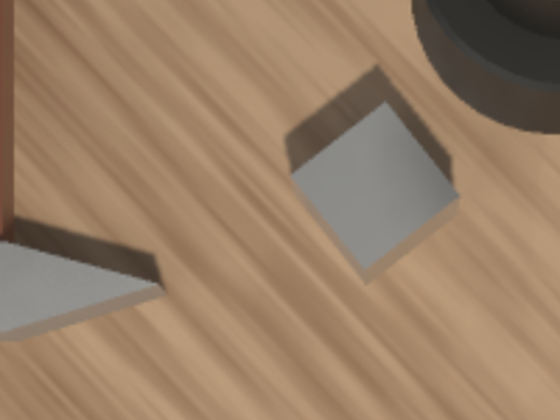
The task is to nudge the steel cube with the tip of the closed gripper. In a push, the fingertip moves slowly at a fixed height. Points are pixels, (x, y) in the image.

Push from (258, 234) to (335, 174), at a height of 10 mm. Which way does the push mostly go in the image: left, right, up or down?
right

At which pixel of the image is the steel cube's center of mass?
(375, 195)

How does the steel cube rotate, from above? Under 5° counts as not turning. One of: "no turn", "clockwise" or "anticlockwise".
clockwise
